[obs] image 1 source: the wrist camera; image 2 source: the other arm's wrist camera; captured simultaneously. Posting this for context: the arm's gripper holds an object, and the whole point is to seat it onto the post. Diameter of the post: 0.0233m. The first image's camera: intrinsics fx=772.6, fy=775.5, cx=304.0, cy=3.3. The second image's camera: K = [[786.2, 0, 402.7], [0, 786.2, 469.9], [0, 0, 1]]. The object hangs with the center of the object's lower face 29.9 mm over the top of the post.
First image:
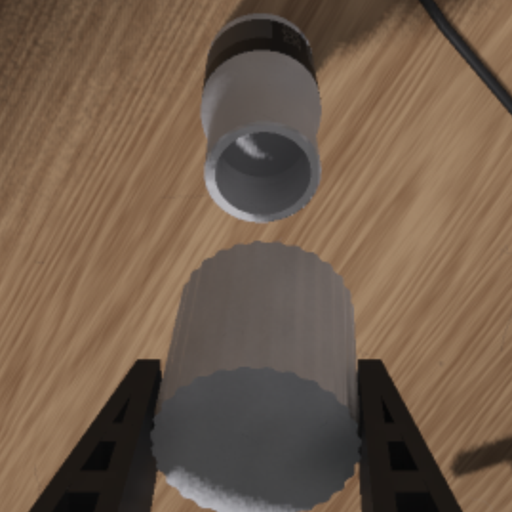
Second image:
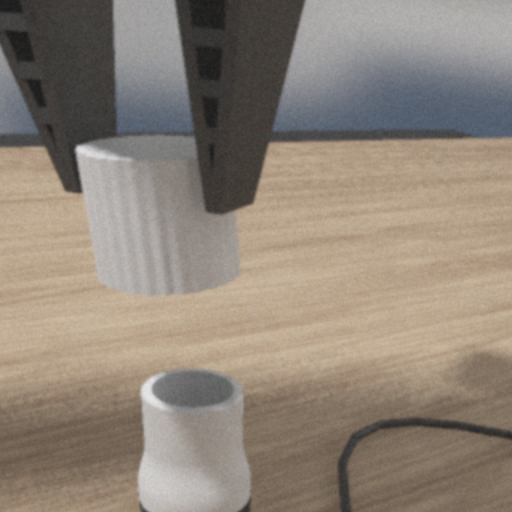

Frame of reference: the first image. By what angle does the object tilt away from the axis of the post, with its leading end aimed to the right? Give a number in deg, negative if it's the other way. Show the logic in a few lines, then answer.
Leading end at (266, 311)
20 mm back along its center line: (257, 417)
If it were straight, that would be at (269, 414)
The difference has a component of 11.5 px to the left
At about 7.11 px/mm, that's 11.5 / 7.11 = 1.6 mm
Its back end leans asin(1.6 / 20) = 5° that way, so its leading end points to the right
So: +5

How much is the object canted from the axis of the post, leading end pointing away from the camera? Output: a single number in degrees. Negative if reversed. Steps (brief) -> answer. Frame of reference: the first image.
If it were straight, the object would be seen about 42° from end-on
It's seen about 44° from end-on
Its back end leans 44 - 42 = 2° further from the camera, so its leading end points nearer to the camera
So: -2

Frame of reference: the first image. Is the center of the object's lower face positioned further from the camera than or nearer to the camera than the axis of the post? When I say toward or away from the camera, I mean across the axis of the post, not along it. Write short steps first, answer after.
The first image: leading end at (266, 311), post at (263, 174)
The second image: leading end at (170, 272), post at (192, 388)
Let g be the gap along the axis, d the offset away from the first image's camera, and s the offset to the right in the first image
s ≈ -0.1 mm
In the first image it looks 22.1 mm out along the axis: 0.54 g + 0.84 d = 22.1
In the second image it looks 24.1 mm out along the axis: 0.89 g - 0.38 d - 0.24 s = 24.1
Solving: g = 30.0 mm, d = 7.0 mm
So: Further
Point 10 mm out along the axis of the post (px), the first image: (263, 204)
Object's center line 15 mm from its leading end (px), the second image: (161, 198)
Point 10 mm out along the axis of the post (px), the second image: (191, 349)
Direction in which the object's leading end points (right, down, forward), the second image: [-0.03, 0.85, 0.52]
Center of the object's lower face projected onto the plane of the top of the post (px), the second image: (175, 400)
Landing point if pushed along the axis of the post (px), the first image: (263, 204)
